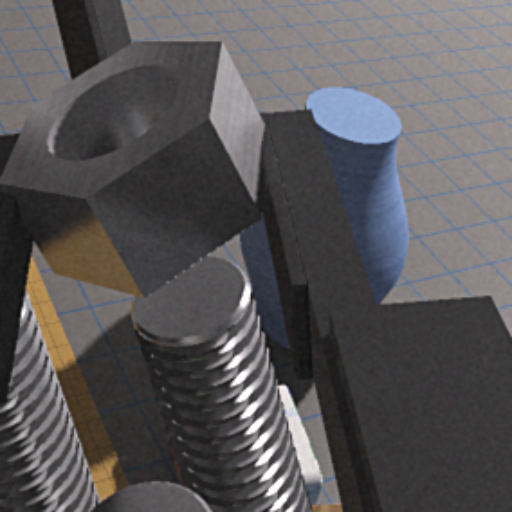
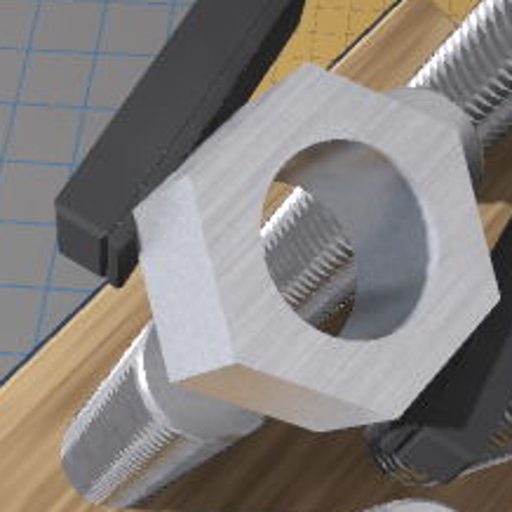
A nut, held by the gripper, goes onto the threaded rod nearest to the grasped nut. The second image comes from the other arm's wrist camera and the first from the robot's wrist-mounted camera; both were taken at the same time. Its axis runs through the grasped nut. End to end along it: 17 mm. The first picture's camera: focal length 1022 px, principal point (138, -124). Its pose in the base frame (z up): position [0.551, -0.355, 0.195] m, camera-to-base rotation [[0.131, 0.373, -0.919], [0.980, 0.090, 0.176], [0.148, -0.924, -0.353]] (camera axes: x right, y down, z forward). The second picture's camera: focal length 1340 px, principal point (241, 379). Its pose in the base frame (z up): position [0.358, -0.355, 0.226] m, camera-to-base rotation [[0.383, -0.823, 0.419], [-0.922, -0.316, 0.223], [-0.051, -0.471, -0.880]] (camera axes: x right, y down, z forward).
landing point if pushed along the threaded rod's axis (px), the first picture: (199, 320)
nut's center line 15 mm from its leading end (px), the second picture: (342, 243)
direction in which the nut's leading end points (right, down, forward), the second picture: [-0.42, 0.12, 0.90]
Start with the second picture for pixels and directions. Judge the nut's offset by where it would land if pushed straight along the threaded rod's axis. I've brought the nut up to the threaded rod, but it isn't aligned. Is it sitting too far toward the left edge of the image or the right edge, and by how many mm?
The right edge, 2 mm
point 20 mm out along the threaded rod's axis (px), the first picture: (156, 187)
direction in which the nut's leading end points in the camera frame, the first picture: [0.44, 0.85, 0.28]
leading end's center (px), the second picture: (276, 271)
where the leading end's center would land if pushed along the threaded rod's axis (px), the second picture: (229, 318)
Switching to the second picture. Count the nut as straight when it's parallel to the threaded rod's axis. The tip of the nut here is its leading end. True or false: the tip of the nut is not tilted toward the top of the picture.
False
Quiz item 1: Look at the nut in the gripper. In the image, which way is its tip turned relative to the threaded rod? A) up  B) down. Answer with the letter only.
A
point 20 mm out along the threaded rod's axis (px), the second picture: (256, 325)
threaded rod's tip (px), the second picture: (213, 364)
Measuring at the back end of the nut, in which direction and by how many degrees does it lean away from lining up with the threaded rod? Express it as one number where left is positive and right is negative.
-10°
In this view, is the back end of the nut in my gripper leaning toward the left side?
No
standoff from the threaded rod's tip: 21 mm
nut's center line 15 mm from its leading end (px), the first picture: (119, 121)
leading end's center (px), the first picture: (165, 203)
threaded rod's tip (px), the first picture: (188, 295)
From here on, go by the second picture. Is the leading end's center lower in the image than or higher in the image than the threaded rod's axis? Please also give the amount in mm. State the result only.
higher, 6 mm
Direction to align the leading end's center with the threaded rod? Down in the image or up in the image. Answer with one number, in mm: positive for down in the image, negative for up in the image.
6
